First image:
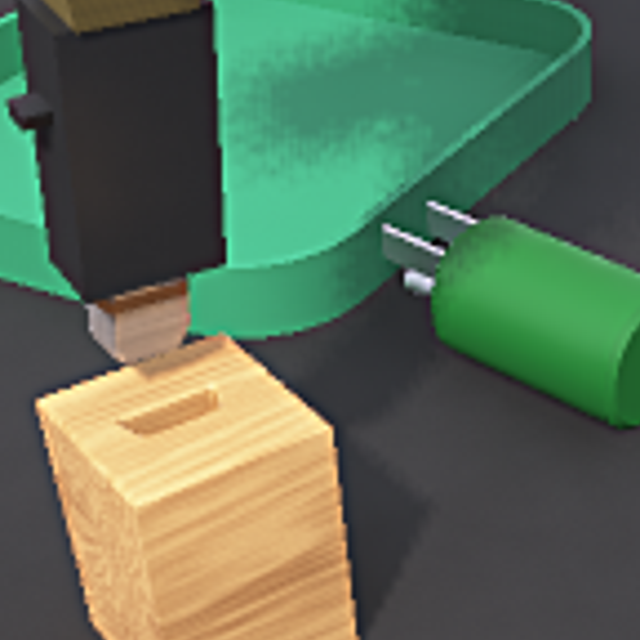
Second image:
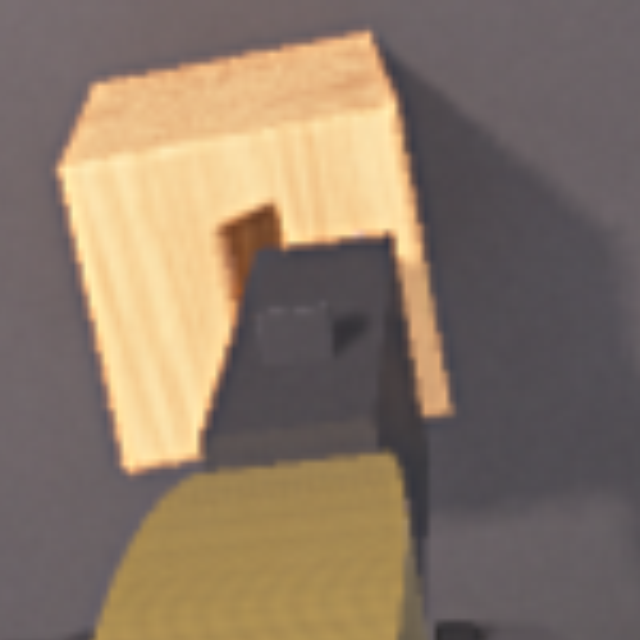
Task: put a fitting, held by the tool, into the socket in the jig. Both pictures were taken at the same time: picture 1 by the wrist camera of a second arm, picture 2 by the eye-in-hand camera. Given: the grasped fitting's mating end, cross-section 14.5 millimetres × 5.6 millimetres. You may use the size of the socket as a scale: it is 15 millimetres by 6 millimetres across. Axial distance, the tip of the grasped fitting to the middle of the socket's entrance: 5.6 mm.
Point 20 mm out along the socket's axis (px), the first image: [150, 286]
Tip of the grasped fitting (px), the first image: [146, 349]
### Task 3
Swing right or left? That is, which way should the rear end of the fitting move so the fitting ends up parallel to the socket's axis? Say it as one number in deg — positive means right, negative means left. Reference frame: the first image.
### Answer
-5.0
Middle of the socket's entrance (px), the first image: [174, 410]
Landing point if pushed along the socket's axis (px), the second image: [350, 278]
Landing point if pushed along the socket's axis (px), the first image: [153, 383]
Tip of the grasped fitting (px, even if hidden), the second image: [353, 295]
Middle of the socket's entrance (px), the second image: [261, 285]
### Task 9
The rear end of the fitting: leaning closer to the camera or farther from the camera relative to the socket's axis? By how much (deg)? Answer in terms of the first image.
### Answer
Closer, 5.4°
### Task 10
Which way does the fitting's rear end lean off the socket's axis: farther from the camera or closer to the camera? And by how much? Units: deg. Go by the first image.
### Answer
Closer, 5.4°
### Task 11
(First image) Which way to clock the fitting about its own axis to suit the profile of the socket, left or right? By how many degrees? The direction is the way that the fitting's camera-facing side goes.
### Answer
Right, 1.3°
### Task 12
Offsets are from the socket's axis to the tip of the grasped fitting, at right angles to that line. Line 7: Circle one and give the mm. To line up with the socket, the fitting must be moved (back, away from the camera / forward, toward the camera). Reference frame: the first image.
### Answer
Forward, toward the camera, 8.2 mm
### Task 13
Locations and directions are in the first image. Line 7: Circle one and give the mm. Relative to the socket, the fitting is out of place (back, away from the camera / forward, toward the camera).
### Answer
Back, away from the camera, 8.2 mm
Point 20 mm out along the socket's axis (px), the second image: [262, 352]
